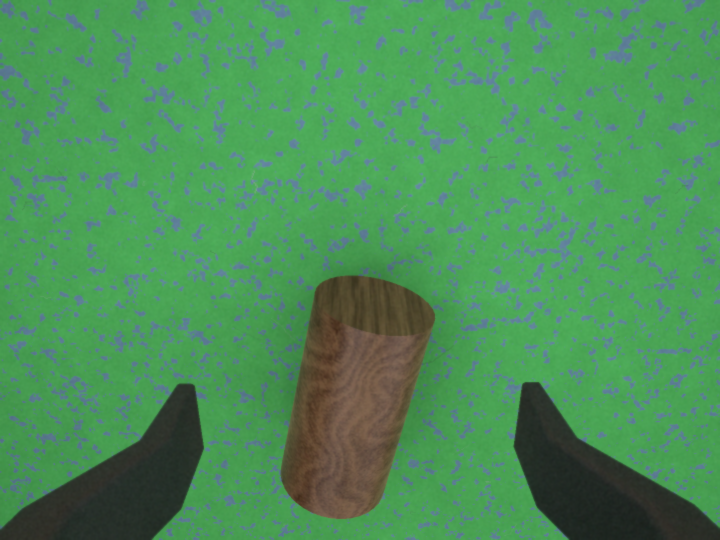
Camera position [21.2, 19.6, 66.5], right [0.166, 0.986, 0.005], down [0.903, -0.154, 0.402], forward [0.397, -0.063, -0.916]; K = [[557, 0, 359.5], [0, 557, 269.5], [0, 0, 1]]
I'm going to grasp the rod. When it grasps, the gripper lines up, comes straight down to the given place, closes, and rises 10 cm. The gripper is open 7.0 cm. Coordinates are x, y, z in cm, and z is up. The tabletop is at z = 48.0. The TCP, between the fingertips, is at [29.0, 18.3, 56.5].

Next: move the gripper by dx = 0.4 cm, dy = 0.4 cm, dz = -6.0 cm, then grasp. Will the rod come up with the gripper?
Yes.
